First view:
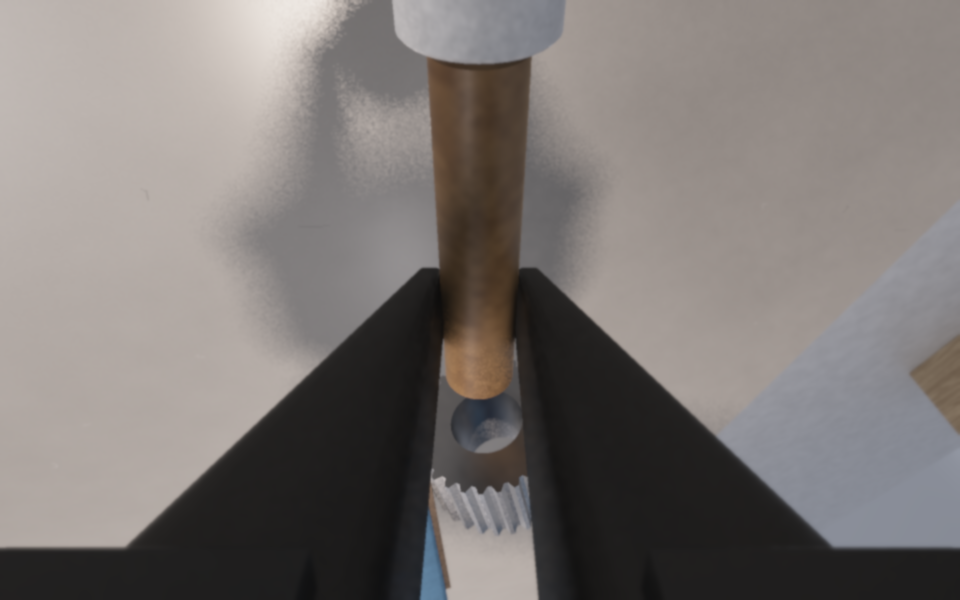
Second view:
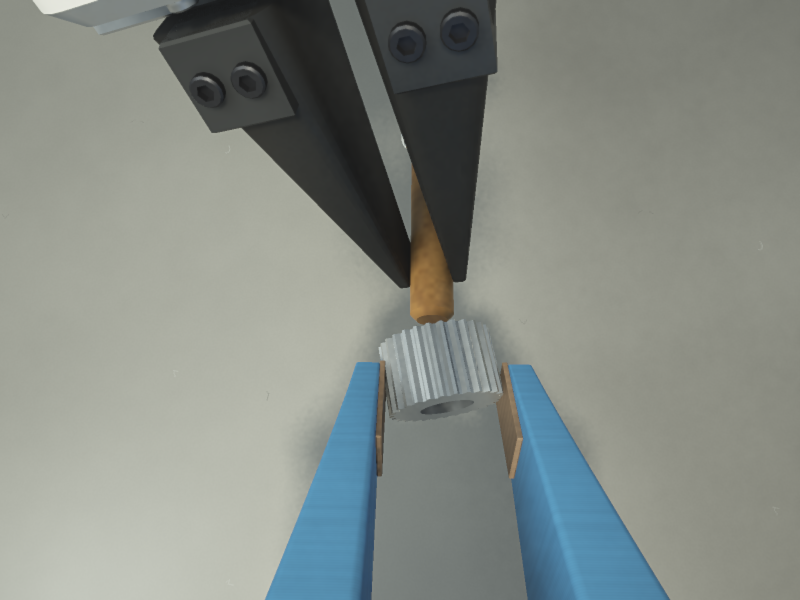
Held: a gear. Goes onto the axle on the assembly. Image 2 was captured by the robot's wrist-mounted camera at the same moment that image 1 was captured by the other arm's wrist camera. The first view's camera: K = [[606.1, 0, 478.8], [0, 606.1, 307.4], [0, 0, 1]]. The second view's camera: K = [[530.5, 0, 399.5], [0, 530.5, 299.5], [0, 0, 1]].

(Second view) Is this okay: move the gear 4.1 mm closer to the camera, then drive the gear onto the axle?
No. That move goes the wrong way. Swing the gear's rear end 11° left, pivoting on its leading end. Move the gear 4.1 mm farther from the camera. Then guide it straight on.
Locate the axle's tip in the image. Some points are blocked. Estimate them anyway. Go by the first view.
(479, 378)
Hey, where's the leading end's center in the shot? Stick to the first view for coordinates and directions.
(486, 420)
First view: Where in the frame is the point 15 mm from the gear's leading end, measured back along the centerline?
(499, 461)
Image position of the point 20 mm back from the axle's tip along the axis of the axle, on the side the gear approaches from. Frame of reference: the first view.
(479, 442)
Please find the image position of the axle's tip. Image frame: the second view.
(431, 320)
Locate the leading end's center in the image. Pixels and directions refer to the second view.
(433, 340)
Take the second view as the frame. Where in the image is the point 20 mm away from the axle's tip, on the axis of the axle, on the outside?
(432, 395)
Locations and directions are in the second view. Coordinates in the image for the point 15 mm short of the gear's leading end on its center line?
(445, 399)
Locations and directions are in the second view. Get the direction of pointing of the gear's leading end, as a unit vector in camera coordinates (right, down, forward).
[-0.17, -0.91, 0.38]
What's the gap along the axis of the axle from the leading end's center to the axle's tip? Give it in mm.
7.0 mm
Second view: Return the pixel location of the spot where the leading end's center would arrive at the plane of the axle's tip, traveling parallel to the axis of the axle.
(433, 314)
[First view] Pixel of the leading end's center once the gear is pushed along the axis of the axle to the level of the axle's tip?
(486, 396)
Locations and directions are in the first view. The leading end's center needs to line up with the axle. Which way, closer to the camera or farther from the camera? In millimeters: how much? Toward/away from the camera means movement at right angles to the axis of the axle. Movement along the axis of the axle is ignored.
farther, 3.9 mm
